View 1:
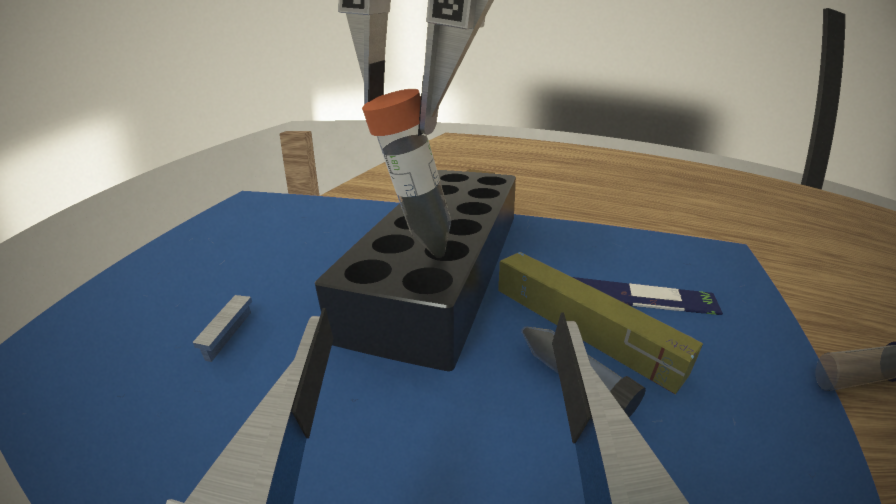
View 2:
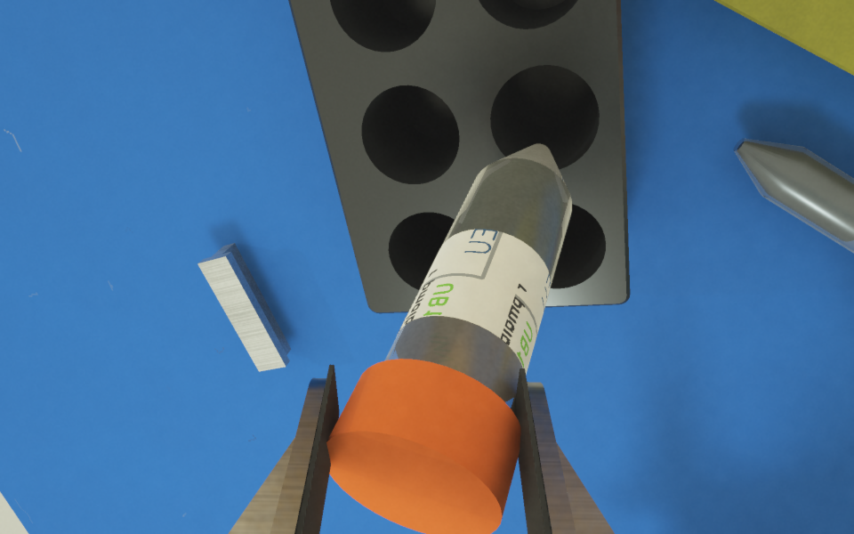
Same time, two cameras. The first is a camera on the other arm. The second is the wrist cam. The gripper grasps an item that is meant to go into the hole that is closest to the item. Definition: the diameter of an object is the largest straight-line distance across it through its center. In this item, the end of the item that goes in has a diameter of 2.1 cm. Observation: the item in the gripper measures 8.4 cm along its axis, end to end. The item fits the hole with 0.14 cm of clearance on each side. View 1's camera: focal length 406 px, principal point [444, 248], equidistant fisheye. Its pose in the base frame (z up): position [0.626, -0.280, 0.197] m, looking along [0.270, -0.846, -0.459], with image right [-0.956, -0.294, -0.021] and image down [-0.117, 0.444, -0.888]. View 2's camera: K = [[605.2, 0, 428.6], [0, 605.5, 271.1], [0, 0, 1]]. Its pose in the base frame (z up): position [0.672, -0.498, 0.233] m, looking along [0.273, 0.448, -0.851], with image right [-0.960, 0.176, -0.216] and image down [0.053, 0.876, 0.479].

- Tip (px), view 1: [439, 254]
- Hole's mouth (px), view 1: [446, 250]
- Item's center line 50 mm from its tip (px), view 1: [412, 169]
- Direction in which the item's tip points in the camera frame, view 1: [0.24, 0.78, 0.58]
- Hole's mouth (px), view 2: [543, 120]
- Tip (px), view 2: [539, 153]
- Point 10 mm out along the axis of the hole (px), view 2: [541, 133]
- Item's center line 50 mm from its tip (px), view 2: [479, 308]
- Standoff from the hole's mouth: 1 mm
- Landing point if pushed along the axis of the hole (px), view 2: [539, 152]
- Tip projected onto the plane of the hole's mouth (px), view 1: [439, 256]
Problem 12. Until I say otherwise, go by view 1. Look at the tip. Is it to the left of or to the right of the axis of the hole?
Left
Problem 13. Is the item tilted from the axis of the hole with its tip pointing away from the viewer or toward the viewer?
Away
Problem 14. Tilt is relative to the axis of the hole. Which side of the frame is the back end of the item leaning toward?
Left
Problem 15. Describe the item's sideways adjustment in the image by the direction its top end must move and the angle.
Right, 12.9°
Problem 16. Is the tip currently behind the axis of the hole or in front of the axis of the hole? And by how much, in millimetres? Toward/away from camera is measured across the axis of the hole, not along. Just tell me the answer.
In front, 6 mm
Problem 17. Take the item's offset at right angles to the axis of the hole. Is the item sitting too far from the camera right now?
No
